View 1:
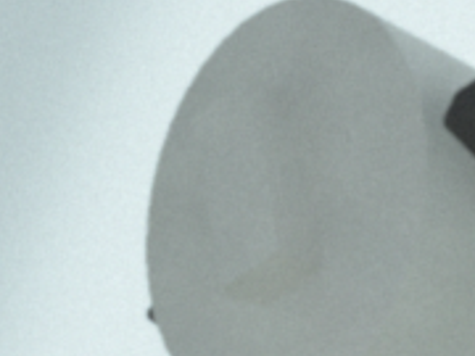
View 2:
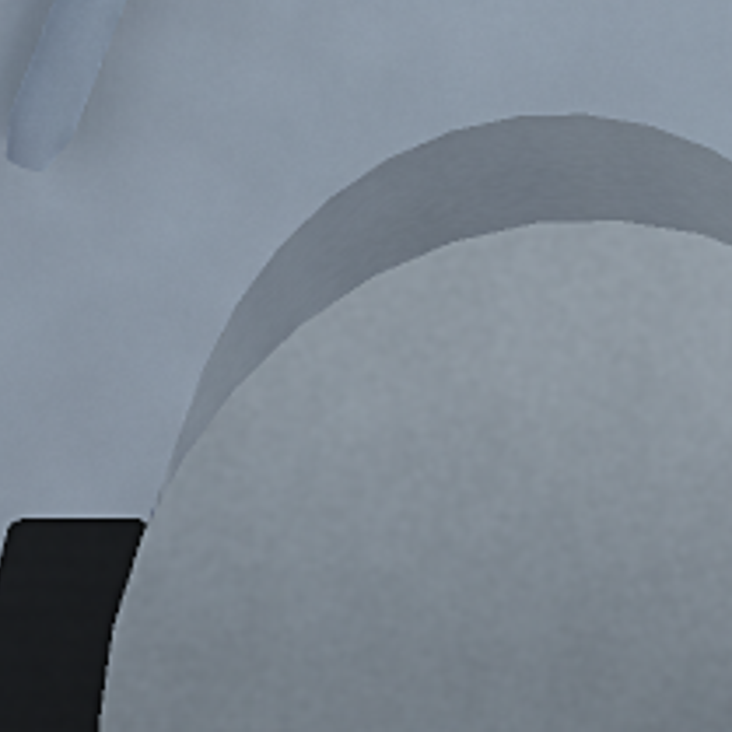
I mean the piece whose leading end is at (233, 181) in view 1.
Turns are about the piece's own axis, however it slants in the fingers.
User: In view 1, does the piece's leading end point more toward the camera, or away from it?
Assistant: toward
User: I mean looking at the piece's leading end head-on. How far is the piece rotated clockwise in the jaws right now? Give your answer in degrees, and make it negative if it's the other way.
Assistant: -5
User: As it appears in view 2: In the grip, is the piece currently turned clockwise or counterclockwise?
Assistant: clockwise
